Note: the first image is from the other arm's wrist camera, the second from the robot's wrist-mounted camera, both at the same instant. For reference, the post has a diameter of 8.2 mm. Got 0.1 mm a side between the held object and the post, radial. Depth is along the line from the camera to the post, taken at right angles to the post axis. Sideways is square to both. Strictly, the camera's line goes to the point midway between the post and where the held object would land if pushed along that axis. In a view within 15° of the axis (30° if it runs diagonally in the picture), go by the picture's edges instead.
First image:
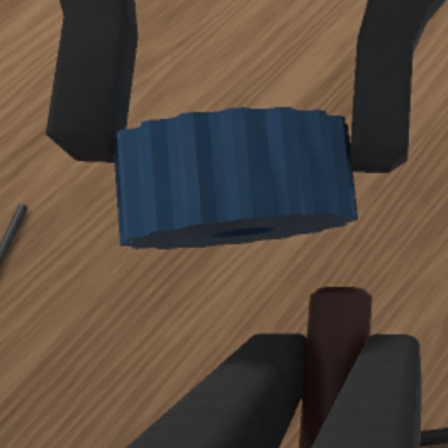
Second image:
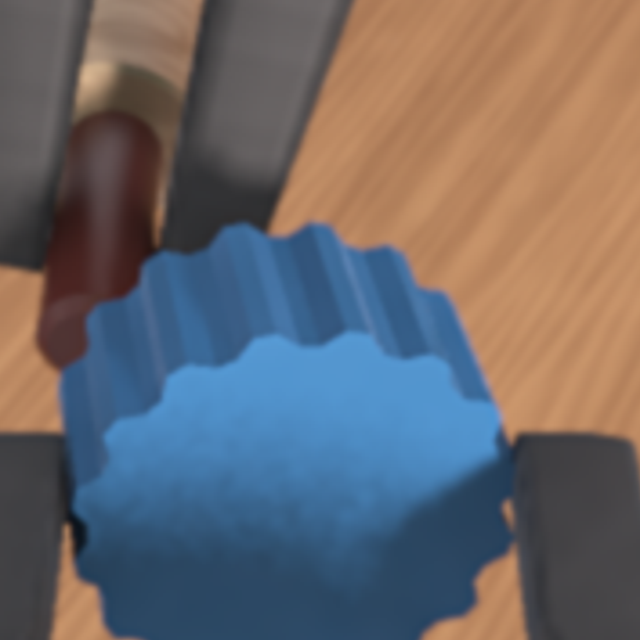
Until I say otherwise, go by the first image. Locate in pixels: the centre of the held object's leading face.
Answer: (244, 232)
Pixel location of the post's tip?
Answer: (341, 289)
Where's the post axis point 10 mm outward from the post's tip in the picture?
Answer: (346, 217)
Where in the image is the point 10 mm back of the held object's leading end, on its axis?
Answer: (238, 159)
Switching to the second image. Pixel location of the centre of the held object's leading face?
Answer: (267, 404)
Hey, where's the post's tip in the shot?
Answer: (90, 347)
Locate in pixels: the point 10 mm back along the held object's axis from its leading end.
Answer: (290, 489)
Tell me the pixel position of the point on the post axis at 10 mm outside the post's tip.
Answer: (79, 435)
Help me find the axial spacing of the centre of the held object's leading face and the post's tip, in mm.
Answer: 7.5 mm
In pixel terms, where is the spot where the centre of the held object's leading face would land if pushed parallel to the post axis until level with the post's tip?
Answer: (268, 339)
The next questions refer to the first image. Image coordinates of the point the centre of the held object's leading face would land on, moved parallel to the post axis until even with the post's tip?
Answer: (239, 287)
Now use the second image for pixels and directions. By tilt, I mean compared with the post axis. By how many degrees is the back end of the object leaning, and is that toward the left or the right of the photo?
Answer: 9°, toward the right.
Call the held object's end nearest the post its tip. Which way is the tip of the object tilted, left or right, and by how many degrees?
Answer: Left, 9 degrees
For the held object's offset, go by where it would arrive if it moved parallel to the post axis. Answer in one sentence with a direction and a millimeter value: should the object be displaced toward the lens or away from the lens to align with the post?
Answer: It should be displaced 1.8 mm away from the lens.
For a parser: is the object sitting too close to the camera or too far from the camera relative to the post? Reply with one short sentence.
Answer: It is too close to the camera.
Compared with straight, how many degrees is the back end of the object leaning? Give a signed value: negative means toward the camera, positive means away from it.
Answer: -6°
